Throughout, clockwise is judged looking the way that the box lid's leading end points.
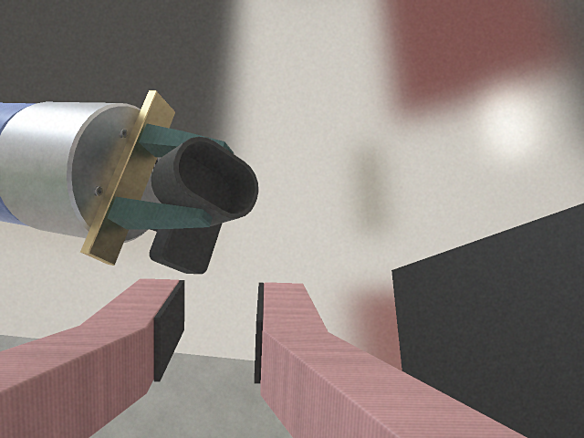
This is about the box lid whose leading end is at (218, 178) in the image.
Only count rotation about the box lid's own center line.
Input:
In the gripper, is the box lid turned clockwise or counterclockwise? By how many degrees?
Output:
counterclockwise, 5.0°

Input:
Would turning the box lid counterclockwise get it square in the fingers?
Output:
no
